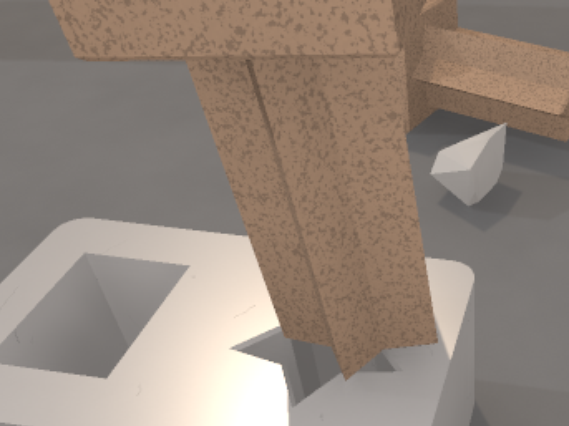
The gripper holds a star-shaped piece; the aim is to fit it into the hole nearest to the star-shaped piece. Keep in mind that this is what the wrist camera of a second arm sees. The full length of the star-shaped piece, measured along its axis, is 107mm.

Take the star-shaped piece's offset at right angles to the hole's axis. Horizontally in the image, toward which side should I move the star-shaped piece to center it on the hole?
The left.

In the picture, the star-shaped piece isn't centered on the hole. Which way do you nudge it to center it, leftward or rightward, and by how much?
Leftward, 10.6 mm

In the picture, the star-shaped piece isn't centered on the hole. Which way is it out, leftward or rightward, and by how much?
Rightward, 10.6 mm

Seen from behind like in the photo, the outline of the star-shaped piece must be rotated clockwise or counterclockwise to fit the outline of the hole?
clockwise

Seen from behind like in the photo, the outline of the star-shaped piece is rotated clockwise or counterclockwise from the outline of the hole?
counterclockwise

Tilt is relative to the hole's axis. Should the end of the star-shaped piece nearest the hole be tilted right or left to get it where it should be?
left

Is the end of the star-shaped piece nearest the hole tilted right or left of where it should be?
right

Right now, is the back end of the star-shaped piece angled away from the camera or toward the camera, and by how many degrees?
Away from the camera, 1.9 degrees

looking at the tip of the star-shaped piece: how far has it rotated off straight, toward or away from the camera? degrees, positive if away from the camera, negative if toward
-1.9°
